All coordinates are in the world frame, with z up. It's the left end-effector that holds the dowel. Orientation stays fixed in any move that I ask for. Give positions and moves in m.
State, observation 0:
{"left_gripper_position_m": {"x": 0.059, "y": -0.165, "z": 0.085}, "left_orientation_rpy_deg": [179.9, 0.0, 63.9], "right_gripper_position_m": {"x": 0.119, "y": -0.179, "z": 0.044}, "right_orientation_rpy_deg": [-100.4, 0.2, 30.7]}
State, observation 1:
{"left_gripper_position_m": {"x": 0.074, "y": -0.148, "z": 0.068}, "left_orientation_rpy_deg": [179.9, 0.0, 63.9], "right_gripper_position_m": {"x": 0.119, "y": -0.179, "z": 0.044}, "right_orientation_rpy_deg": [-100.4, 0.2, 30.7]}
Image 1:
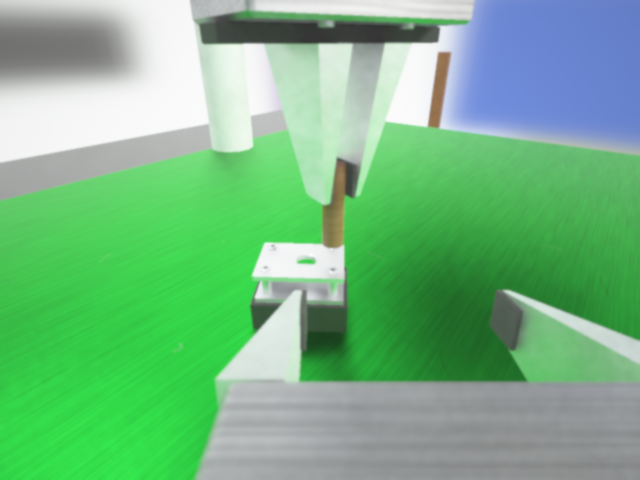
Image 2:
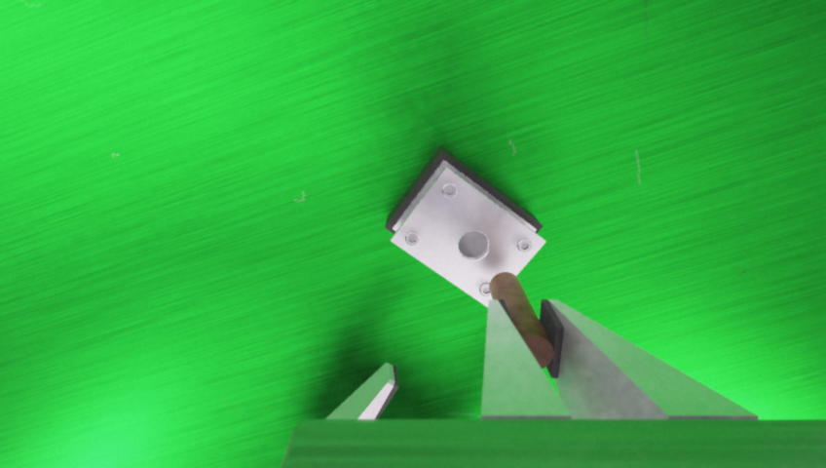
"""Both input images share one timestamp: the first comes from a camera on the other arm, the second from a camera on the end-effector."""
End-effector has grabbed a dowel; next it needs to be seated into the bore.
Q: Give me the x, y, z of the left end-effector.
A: {"x": 0.074, "y": -0.148, "z": 0.068}
